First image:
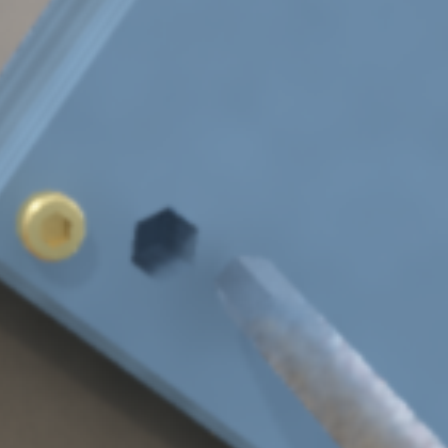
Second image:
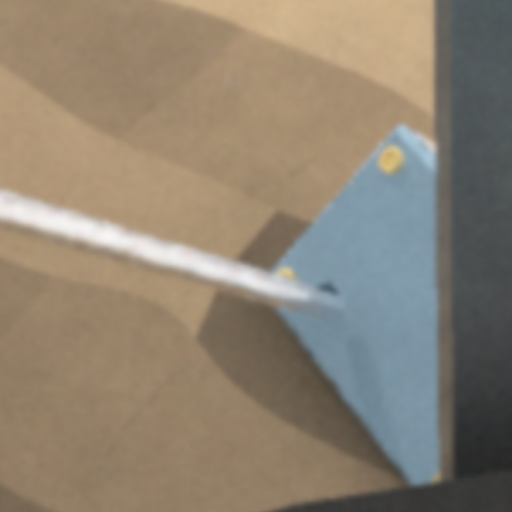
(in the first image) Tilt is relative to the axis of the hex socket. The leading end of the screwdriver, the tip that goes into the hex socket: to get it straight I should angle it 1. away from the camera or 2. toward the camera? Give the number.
2
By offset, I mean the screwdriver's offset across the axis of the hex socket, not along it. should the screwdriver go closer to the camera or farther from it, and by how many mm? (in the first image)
closer to the camera, 6 mm
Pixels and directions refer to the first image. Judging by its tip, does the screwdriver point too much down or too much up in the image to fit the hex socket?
up
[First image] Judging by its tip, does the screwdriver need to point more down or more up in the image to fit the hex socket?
down
